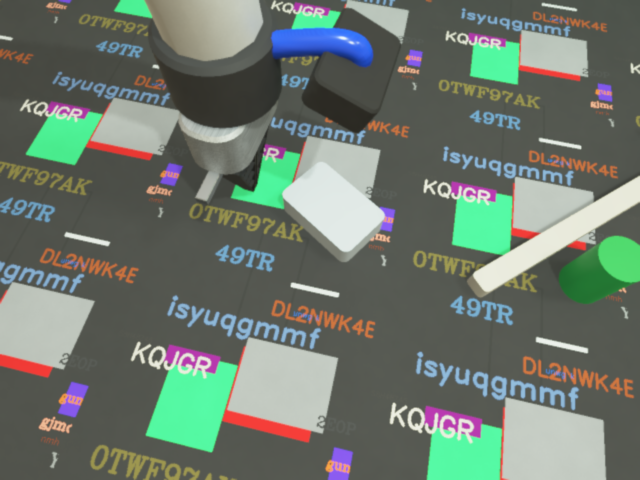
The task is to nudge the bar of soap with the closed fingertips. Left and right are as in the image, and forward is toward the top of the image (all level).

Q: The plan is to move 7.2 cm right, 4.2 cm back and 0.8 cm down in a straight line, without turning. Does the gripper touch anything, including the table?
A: Yes.
